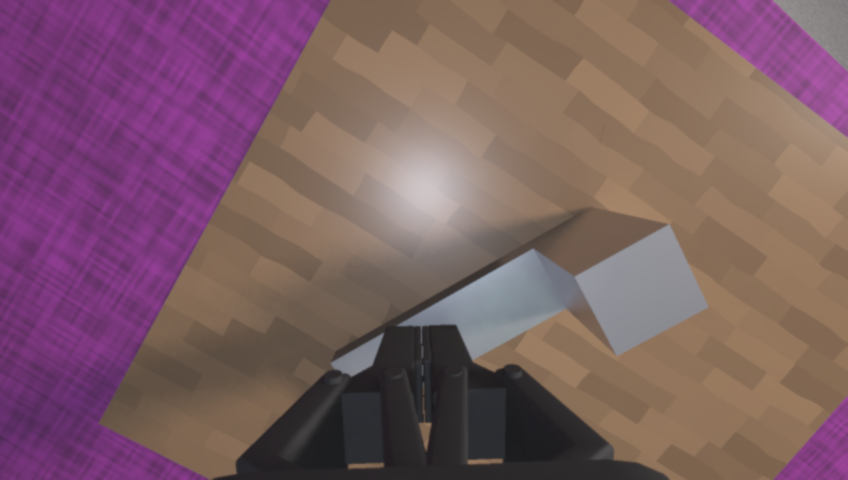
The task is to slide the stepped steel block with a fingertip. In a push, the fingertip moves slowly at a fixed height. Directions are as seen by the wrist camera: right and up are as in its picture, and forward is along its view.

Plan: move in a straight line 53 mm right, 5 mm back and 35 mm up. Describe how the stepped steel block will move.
It slides, and turns clockwise by about 15° (seen from above).
